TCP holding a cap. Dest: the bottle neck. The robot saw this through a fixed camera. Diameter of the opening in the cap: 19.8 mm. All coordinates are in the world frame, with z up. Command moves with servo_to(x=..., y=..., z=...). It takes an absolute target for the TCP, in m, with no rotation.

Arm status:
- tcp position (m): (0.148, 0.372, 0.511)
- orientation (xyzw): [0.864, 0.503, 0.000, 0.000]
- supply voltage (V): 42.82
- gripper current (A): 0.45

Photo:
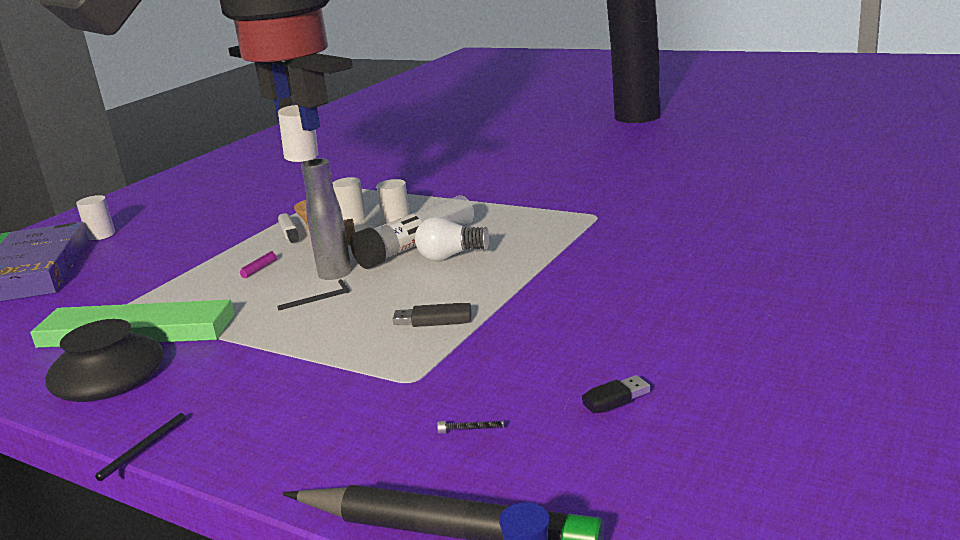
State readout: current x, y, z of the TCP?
(0.148, 0.372, 0.511)
